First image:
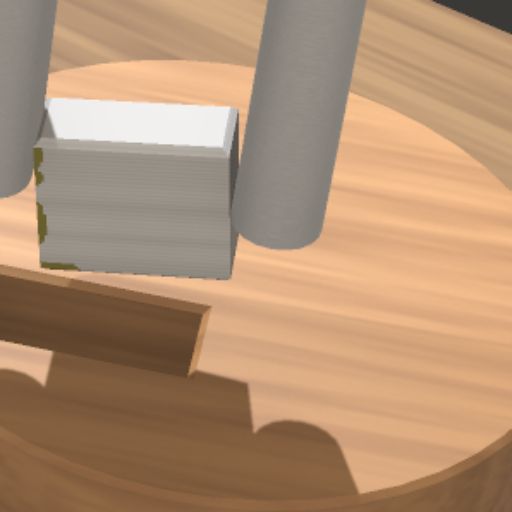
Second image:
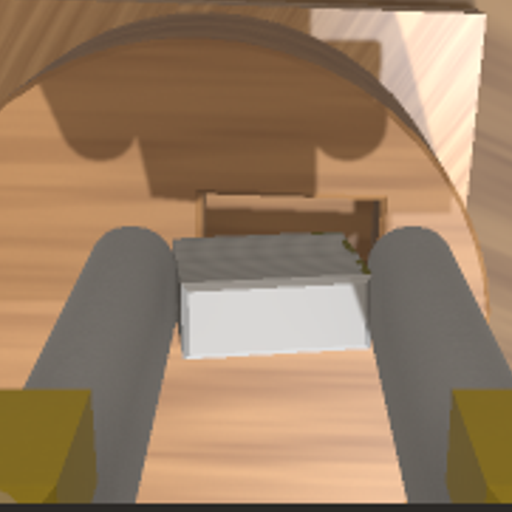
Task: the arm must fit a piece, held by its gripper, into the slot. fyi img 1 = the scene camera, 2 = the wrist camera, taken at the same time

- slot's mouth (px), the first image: x=91, y=320
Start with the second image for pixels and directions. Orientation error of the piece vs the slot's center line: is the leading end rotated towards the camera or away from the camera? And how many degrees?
away, 1.1 degrees
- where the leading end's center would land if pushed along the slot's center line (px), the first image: x=129, y=326
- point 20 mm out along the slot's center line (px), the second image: x=292, y=284
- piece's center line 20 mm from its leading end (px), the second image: x=276, y=315
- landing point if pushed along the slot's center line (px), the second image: x=258, y=240
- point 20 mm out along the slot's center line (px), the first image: x=108, y=202
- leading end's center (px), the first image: x=140, y=254
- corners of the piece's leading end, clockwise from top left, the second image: x=178, y=242, x=333, y=235, x=332, y=290, x=180, y=298
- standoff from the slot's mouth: 12.5 mm
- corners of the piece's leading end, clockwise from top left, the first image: x=58, y=228, x=232, y=238, x=224, y=280, x=48, y=269
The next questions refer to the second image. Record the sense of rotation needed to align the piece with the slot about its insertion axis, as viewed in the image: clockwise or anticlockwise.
clockwise
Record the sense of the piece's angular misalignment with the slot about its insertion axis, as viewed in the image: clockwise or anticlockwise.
anticlockwise
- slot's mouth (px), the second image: x=290, y=240
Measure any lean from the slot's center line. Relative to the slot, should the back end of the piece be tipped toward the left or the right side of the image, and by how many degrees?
Toward the left side, 8.3 degrees
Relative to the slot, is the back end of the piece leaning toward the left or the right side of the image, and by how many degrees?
Toward the right side, 8.3 degrees
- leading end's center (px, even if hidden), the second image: x=257, y=267
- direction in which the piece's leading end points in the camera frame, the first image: [0.07, 0.77, 0.64]
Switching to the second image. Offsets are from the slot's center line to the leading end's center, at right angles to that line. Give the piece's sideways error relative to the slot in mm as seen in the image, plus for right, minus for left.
-5.1 mm
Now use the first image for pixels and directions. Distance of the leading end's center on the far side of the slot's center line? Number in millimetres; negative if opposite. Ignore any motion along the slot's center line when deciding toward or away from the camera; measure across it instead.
-0.2
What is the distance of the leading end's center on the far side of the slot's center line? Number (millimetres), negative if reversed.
-0.2
